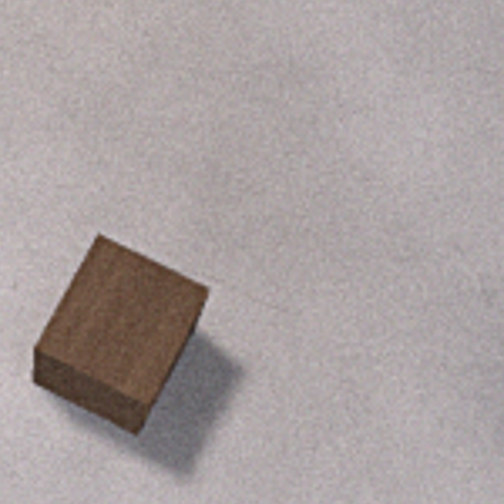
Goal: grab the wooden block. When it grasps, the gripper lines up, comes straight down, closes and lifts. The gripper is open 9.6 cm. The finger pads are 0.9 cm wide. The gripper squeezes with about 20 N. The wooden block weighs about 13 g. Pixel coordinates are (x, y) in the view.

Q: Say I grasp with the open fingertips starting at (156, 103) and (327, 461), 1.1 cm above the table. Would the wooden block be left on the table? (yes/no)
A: yes
